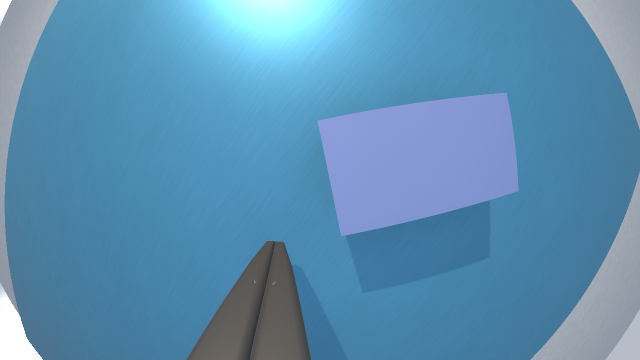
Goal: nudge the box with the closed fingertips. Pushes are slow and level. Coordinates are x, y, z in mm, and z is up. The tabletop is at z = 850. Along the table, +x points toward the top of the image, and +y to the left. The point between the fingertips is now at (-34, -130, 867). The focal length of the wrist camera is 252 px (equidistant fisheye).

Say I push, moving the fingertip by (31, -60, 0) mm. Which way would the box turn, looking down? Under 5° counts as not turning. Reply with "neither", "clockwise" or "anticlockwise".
anticlockwise
